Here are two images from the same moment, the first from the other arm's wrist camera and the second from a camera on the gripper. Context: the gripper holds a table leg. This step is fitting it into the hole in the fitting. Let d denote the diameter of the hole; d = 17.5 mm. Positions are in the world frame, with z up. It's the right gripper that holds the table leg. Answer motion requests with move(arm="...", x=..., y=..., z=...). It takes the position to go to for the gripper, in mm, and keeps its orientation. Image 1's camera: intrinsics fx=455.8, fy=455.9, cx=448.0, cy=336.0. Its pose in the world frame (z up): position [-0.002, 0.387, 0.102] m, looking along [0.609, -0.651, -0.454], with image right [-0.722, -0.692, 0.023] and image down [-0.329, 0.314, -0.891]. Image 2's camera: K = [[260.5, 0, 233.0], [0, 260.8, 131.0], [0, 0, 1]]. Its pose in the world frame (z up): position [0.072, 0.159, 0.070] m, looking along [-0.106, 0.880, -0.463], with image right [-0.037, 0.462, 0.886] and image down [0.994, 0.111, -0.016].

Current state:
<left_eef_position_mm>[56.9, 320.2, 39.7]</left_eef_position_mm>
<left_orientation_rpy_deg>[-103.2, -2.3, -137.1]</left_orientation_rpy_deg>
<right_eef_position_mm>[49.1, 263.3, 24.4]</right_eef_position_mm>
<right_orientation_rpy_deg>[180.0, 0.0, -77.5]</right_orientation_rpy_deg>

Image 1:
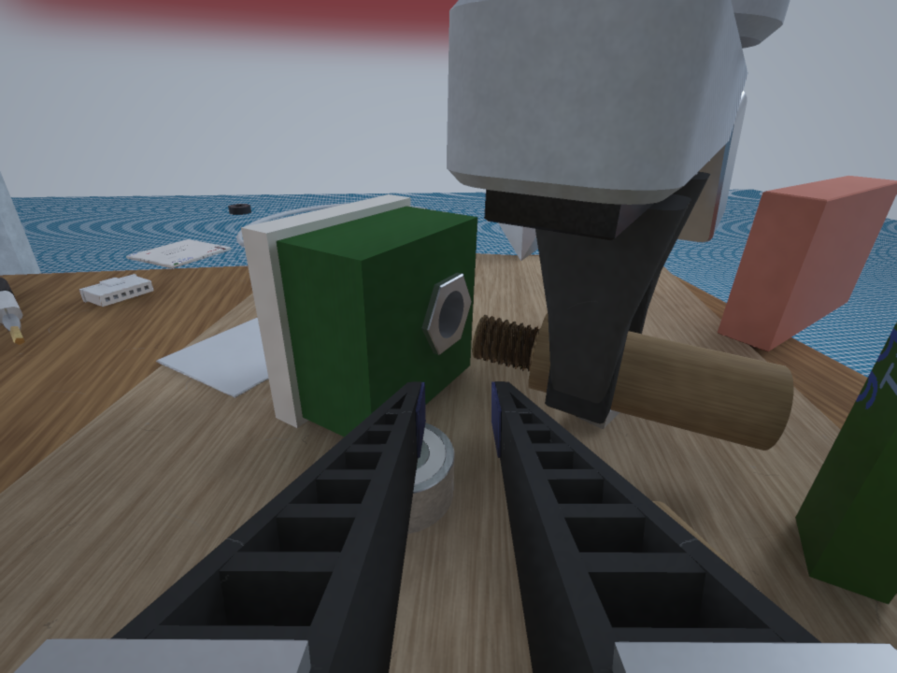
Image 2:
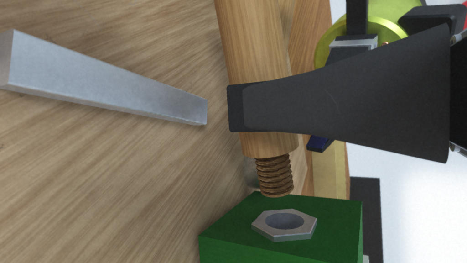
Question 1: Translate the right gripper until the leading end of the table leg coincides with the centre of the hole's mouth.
move(arm="right", x=62.4, y=263.1, z=28.1)
